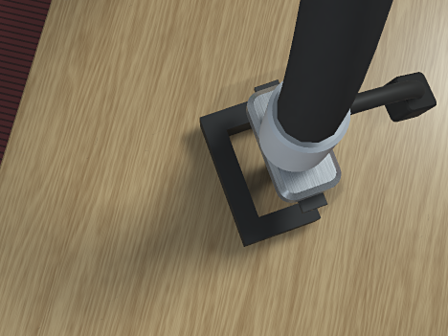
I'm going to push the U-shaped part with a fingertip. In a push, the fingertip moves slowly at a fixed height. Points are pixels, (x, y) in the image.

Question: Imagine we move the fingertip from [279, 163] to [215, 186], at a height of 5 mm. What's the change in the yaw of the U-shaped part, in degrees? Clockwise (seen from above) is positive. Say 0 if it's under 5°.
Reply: 0
